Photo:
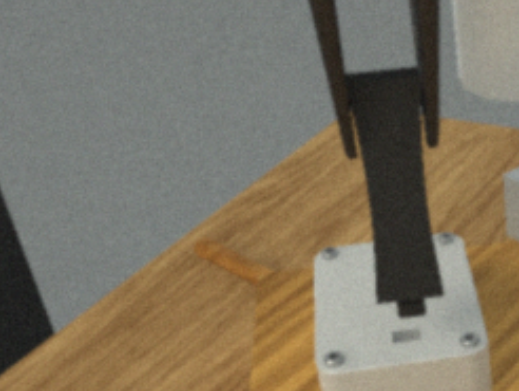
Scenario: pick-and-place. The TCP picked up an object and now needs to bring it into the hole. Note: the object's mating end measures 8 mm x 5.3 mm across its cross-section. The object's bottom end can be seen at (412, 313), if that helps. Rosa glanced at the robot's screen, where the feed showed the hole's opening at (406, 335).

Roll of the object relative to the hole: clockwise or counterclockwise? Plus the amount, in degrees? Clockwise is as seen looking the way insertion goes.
Can't tell exactly from this view: somewhere between 20° clockwise and 11° counterclockwise. I'd look again from closer, or from another side.
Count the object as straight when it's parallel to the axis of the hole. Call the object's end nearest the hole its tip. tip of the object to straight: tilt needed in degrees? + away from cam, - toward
+8°
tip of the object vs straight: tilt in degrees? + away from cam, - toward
-8°
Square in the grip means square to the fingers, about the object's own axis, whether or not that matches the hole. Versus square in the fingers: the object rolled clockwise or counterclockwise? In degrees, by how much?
Can't tell exactly from this view: somewhere between 24° clockwise and 8° counterclockwise. A closer look or another angle would help.
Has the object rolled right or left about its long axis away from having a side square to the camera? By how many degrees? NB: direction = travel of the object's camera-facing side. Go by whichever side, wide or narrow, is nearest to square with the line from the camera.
Unclear from this view: somewhere between 27° left and 5° right. I'd look again from closer, or from another side.
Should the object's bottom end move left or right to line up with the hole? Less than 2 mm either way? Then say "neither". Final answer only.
Left
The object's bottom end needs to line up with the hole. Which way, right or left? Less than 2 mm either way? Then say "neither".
Left
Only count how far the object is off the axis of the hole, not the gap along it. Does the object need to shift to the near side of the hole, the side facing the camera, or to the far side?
far
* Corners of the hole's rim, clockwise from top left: (391, 332), (419, 328), (421, 339), (393, 343)
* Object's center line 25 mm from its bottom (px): (402, 232)
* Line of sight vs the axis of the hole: 54°
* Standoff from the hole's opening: 11.2 mm
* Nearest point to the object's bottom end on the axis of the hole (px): (402, 304)
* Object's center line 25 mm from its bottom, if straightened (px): (402, 238)
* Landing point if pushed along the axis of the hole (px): (416, 344)
